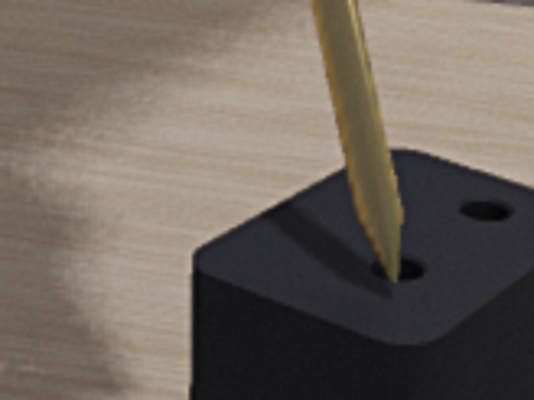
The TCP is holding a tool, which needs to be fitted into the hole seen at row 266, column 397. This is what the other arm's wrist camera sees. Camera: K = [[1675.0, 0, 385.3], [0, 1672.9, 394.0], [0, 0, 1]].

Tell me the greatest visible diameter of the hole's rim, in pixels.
55 px
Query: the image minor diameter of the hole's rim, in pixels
25 px
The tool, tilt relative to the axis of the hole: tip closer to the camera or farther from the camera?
Closer
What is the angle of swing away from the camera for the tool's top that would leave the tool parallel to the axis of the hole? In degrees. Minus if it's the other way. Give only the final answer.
-29
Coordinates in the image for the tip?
[394, 283]
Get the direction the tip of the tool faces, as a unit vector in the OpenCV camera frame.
[0.21, 0.98, 0.04]
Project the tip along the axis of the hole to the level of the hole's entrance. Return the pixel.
[392, 298]
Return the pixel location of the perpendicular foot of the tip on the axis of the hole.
[398, 251]
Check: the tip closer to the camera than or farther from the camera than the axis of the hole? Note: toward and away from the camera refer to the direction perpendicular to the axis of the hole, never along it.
Closer
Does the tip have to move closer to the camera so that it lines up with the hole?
No
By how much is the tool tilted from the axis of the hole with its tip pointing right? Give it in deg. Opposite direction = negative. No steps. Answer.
17
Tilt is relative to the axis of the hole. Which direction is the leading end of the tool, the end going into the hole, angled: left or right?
right
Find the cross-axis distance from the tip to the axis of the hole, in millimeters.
8 mm
